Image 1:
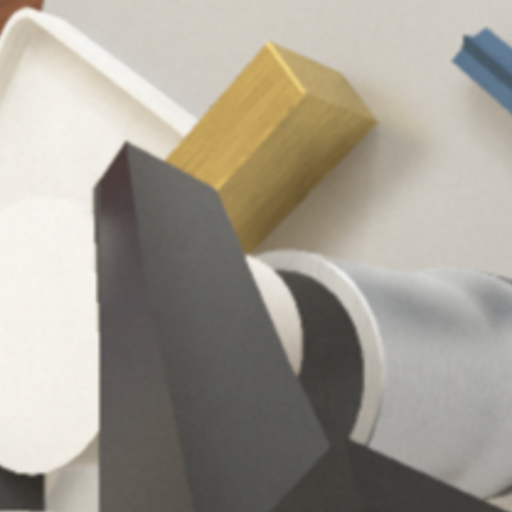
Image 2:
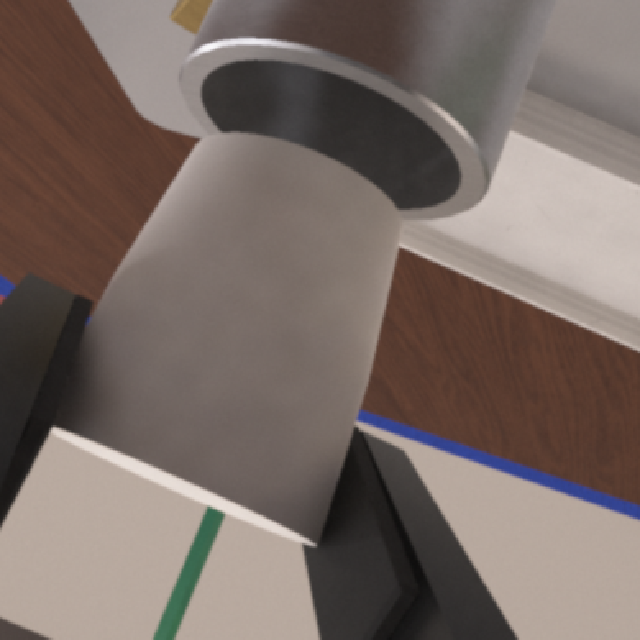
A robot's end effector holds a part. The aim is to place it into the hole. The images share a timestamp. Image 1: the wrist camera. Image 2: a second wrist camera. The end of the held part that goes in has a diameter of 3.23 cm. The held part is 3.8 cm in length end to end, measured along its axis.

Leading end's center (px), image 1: (226, 347)
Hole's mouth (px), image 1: (272, 378)
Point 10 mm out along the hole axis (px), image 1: (230, 376)
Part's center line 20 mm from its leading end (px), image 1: (132, 341)
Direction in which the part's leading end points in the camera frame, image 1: [0.75, 0.11, 0.66]
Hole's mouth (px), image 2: (326, 141)
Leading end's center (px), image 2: (295, 193)
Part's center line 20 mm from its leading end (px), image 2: (234, 338)
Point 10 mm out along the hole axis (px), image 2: (295, 214)
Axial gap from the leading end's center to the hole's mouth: 5 mm
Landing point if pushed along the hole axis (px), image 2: (310, 159)
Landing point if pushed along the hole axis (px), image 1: (247, 349)

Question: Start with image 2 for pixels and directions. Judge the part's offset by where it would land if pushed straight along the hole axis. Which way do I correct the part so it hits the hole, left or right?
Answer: right

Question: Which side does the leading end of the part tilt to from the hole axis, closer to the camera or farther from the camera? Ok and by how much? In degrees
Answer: 1° farther

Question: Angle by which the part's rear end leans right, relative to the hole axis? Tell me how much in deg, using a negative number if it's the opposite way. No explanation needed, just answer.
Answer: 0

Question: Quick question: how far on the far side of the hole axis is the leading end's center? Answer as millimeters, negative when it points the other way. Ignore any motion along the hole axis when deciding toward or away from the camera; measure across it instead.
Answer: 7
